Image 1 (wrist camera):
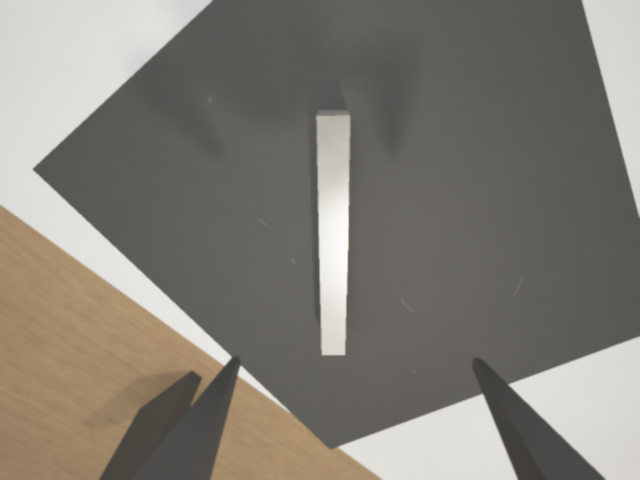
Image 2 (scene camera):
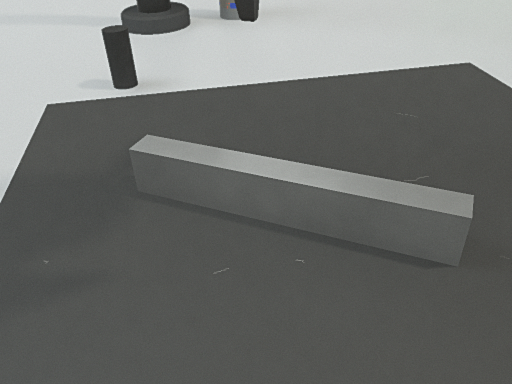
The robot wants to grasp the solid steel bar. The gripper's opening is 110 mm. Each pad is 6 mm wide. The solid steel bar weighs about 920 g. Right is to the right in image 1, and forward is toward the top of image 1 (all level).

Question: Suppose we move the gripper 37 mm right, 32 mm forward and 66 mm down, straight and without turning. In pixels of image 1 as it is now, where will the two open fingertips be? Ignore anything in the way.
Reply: [320, 240] and [503, 238]

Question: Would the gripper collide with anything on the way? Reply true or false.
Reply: false
